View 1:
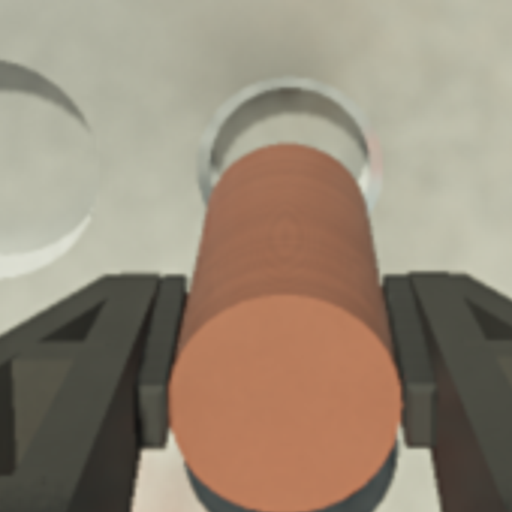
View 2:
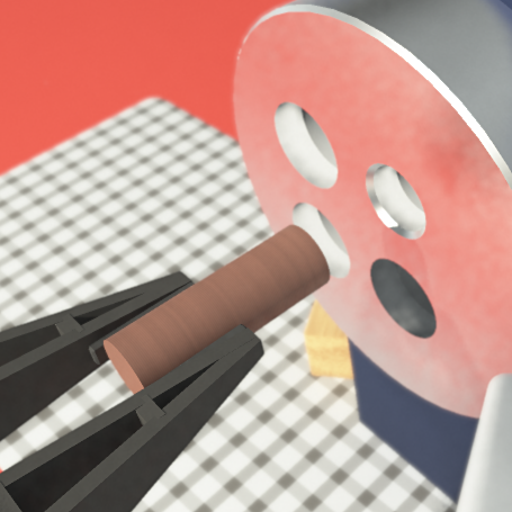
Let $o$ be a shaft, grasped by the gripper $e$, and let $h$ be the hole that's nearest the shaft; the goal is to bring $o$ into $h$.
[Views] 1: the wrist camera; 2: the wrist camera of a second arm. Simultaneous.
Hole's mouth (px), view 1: (289, 169)
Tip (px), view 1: (287, 222)
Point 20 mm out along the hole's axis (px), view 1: (290, 212)
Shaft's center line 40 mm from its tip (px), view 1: (285, 363)
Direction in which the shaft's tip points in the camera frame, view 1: [0.00, -0.24, 0.97]
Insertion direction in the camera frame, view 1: [-0.01, -0.24, 0.97]
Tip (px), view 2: (307, 254)
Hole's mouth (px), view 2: (394, 201)
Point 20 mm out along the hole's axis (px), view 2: (335, 241)
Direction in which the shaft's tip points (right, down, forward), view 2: [0.70, -0.48, 0.52]
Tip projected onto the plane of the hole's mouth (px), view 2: (393, 197)
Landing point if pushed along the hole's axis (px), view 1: (286, 158)
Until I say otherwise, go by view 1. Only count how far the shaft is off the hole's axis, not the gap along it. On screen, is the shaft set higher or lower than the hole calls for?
higher
